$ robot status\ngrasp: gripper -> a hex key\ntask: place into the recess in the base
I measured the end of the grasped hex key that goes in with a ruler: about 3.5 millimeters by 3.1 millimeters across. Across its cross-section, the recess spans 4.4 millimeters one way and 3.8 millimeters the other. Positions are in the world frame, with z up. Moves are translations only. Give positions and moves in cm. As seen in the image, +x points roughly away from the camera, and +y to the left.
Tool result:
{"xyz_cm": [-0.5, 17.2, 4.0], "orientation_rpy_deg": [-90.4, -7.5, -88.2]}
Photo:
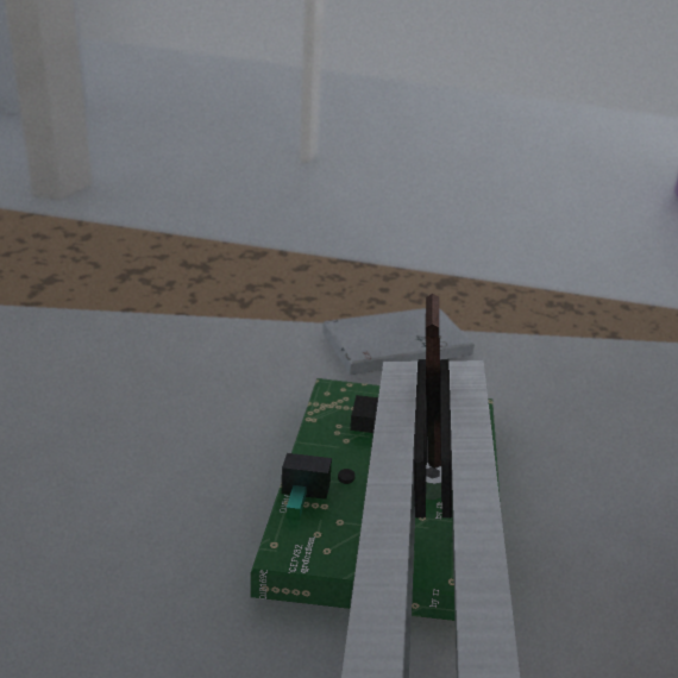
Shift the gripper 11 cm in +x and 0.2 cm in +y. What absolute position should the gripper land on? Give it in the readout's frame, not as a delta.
[10.5, 17.4, 4.0]
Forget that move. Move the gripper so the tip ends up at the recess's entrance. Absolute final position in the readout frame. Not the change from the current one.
[0.1, 17.2, 3.2]
